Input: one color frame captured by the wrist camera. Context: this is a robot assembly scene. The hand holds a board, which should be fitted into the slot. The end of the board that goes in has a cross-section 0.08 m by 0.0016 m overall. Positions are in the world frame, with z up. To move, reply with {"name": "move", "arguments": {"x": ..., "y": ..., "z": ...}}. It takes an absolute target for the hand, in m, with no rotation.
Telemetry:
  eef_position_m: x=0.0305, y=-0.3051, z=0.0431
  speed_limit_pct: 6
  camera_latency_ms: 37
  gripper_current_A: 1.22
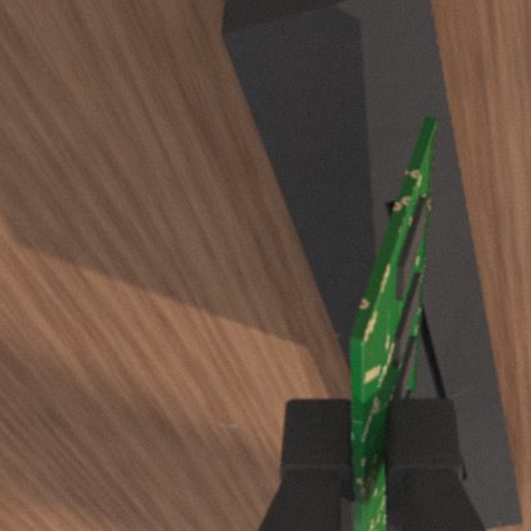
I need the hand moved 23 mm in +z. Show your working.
Now at x=0.0305, y=-0.3051, z=0.0431
Move by x=0.0000, y=0.0000, z=0.0230
x: 0.0305 + 0.0000 = 0.0305
y: -0.3051 + 0.0000 = -0.3051
z: 0.0431 + 0.0230 = 0.0661
Answer: {"name": "move", "arguments": {"x": 0.0305, "y": -0.3051, "z": 0.0661}}
